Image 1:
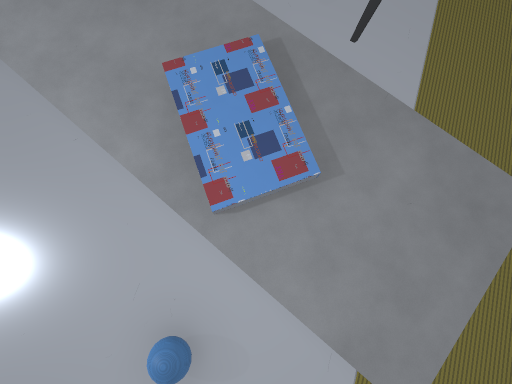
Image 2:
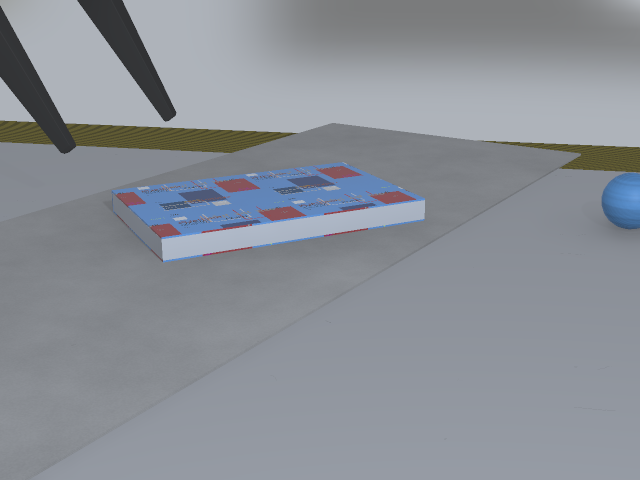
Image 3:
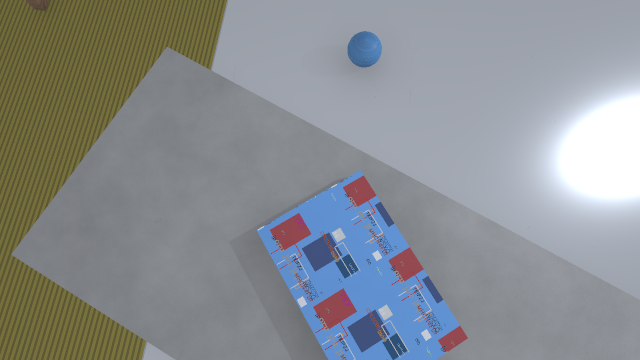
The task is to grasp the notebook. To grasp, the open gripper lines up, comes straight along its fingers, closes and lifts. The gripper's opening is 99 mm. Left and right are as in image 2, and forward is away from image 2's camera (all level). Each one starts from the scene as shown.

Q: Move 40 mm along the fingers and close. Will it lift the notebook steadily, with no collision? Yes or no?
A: No

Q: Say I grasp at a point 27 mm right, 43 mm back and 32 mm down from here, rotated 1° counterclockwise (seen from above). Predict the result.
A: It slips out as the fingers close.

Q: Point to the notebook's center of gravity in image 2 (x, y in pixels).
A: [265, 205]
